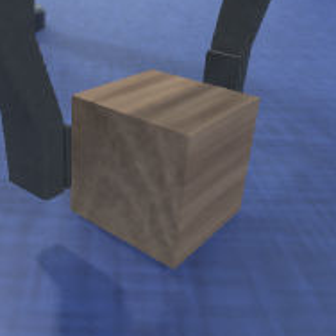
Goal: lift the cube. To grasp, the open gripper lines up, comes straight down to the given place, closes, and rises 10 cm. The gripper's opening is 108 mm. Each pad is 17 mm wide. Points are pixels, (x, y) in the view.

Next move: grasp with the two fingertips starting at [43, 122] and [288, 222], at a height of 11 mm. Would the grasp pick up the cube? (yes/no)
yes
